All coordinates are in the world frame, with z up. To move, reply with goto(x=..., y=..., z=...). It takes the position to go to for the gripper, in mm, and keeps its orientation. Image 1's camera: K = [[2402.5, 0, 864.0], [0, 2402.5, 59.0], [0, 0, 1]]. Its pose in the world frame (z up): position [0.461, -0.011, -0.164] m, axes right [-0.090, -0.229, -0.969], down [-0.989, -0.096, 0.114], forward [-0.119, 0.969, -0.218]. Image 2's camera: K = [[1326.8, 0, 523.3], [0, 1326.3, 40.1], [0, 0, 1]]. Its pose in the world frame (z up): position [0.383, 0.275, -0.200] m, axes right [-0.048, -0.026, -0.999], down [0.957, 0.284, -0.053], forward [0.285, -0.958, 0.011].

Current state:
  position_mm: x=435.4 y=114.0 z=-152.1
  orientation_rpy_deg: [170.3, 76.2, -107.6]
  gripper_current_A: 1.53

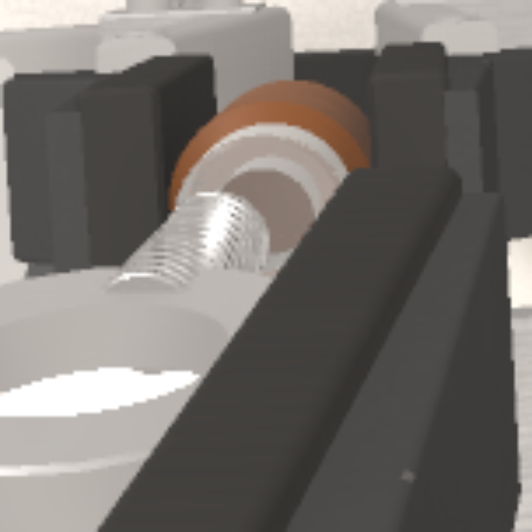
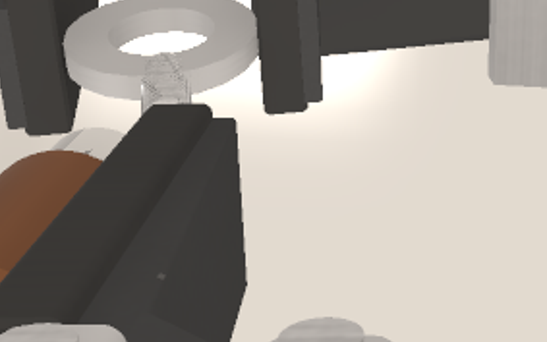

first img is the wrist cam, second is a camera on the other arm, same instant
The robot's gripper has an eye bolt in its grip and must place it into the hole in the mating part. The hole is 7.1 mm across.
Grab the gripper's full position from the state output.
x=435.4 y=114.0 z=-152.1
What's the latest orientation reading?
[170.3, 76.2, -107.6]
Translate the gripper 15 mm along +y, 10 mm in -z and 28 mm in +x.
goto(x=463.4, y=129.0, z=-162.1)
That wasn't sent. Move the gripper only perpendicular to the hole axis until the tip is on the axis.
goto(x=433.0, y=113.9, z=-152.2)
